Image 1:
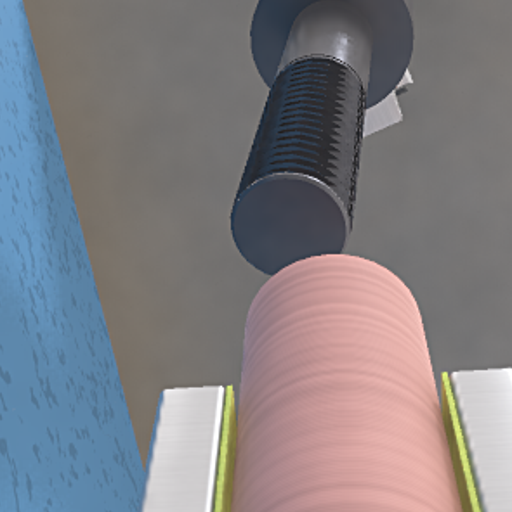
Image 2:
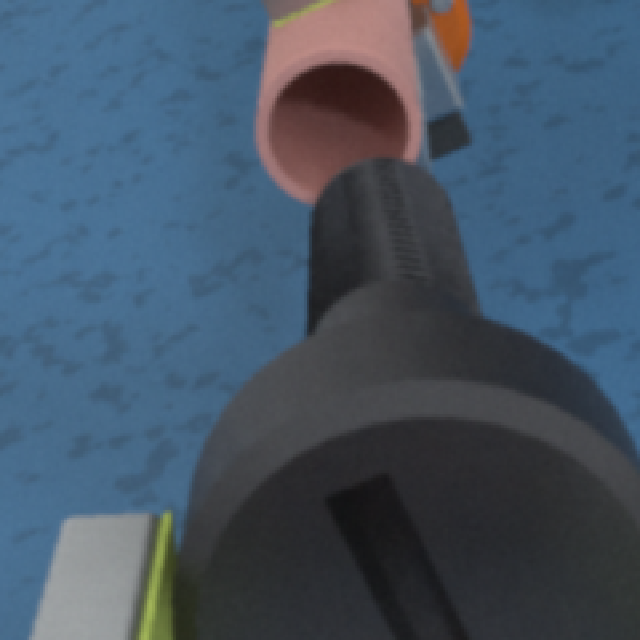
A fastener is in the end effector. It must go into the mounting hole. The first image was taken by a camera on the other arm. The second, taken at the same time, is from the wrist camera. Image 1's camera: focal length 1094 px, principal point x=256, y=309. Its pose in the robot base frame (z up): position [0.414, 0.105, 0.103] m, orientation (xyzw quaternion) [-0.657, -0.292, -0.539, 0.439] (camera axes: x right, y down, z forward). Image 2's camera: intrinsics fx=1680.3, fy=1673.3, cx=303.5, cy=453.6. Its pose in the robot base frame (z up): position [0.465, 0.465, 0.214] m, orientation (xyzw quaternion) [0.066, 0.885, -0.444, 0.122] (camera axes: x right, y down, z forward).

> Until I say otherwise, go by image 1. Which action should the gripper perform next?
Swing the fastener's tail end 6° left and 4° away from the camera, pivoting on its leading end. Shift the fastener 6 mm right and 4 mm away from the camera. Then slide it straight in.
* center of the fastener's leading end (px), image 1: x=289, y=229
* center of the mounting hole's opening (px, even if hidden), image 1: x=333, y=333
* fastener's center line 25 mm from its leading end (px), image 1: x=303, y=164
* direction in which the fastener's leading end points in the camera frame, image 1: [-0.13, 0.53, -0.84]
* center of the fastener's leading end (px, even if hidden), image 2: x=382, y=226
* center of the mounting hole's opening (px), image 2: x=338, y=131
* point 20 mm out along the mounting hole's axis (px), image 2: x=337, y=179
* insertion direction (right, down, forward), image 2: [0.02, -0.50, 0.87]
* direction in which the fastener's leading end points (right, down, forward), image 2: [0.01, -0.39, 0.92]
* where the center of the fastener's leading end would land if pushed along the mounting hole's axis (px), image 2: x=379, y=155
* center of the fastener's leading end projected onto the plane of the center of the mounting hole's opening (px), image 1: x=289, y=311
